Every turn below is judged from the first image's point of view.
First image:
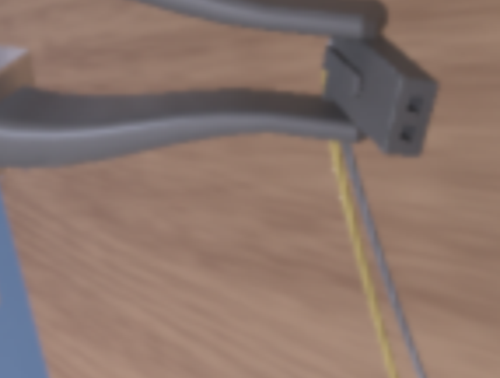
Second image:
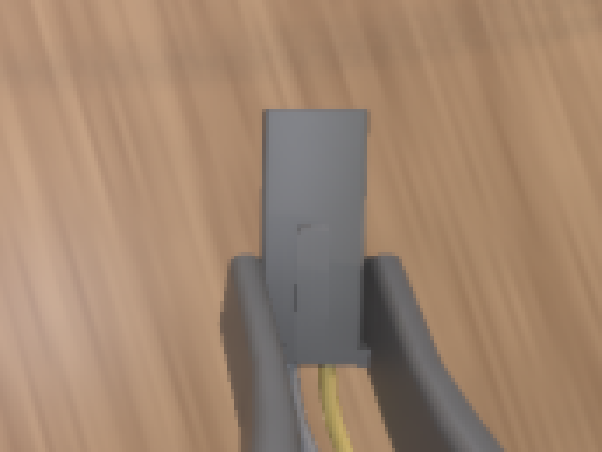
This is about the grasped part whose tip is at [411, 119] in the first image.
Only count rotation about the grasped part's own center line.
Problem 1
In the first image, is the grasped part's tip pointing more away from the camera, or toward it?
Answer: Toward

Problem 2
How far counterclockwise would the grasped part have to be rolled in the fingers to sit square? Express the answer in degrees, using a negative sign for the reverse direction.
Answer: 11

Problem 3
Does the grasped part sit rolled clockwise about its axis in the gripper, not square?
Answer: Yes
